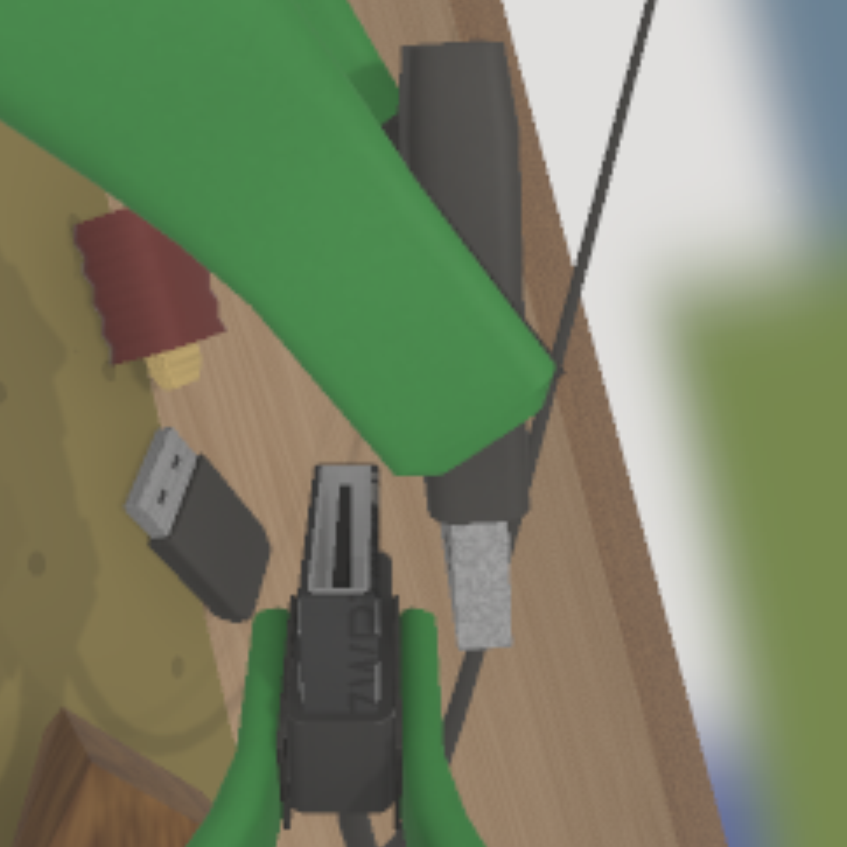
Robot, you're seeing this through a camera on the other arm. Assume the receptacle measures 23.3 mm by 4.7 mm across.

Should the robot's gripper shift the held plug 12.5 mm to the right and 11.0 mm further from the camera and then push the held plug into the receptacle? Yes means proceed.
No. That move goes the wrong way. Swing the held plug's tail end 3.9 degrees to the right and 4.1 degrees nearer to the camera, pivoting on its tip. Move the held plug 12.5 mm to the left and 11.0 mm further from the camera. Then slide it straight in.
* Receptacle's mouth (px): [342, 521]
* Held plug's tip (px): [471, 576]
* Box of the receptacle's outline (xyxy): [312, 467, 366, 589]
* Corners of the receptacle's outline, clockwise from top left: [325, 467], [366, 467], [363, 589], [312, 589]
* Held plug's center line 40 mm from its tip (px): [451, 137]
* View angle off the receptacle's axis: 58.5 degrees
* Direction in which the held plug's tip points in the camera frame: [0.07, 0.96, 0.27]
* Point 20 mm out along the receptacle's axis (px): [340, 340]
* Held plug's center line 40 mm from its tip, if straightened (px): [487, 141]
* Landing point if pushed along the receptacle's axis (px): [470, 587]
